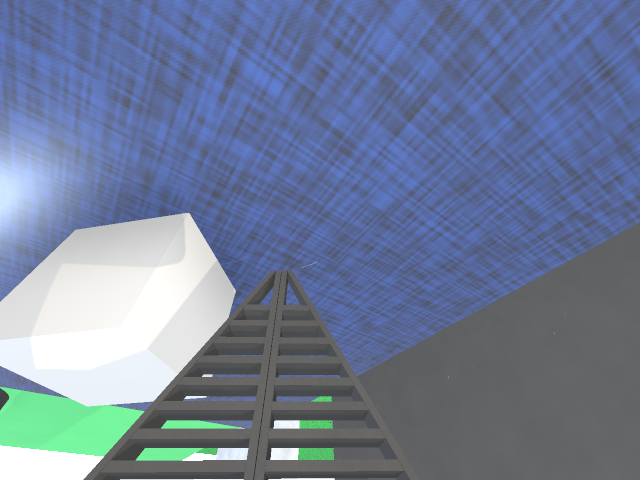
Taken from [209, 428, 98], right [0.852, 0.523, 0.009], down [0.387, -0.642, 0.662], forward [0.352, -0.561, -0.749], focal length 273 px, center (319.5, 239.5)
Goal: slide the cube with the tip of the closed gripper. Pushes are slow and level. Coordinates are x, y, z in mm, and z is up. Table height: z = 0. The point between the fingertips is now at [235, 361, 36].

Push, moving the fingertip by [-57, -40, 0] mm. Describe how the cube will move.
It slides, and turns counterclockwise by about 45° (seen from above).
